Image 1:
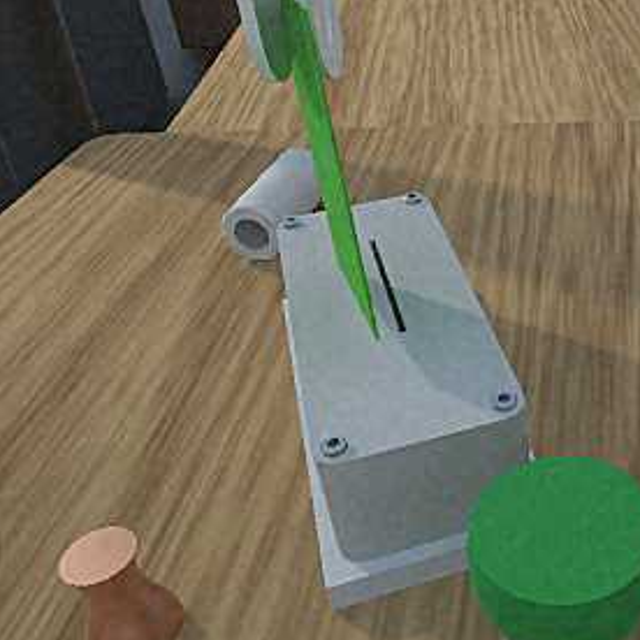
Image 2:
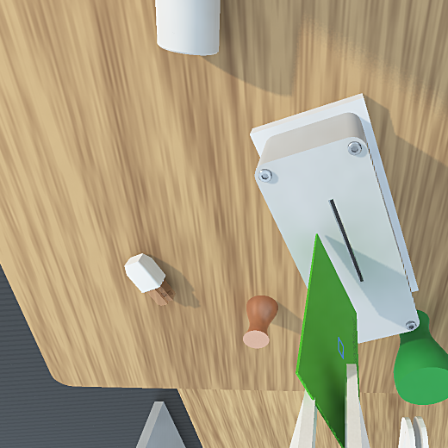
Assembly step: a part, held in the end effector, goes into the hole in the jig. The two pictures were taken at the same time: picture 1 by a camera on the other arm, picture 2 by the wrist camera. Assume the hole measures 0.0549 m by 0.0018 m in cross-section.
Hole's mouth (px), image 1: [386, 282]
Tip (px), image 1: [357, 298]
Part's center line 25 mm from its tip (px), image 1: [339, 220]
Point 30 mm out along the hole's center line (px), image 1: [370, 196]
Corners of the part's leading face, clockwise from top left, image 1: [338, 265], [341, 265], [378, 336], [375, 337]
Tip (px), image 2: [337, 275]
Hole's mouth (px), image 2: [347, 244]
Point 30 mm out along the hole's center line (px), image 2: [350, 283]
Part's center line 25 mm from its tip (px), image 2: [336, 306]
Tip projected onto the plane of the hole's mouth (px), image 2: [336, 268]
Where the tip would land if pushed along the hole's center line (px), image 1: [360, 313]
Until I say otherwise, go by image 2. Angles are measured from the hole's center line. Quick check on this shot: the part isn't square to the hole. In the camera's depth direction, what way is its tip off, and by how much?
Away from the camera, 5.9°
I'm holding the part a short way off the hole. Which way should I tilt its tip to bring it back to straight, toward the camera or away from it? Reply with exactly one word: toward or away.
toward
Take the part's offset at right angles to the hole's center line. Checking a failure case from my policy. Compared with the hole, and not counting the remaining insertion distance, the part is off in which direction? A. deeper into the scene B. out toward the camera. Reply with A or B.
A
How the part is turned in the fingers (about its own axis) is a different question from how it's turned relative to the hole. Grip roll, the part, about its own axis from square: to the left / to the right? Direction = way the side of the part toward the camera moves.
Left
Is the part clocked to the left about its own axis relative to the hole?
Yes
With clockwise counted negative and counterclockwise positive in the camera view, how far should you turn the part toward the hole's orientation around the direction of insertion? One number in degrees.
-4.8°
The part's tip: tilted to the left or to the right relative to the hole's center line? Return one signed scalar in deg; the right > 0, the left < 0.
2.2
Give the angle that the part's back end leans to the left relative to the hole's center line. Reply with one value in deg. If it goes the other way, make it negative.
2.2
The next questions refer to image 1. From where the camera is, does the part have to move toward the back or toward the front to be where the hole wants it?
back
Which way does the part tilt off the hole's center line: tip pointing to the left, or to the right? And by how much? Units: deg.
1.0° right
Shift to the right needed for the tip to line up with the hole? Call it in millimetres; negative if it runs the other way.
9.5
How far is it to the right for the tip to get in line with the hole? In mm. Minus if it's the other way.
9.5
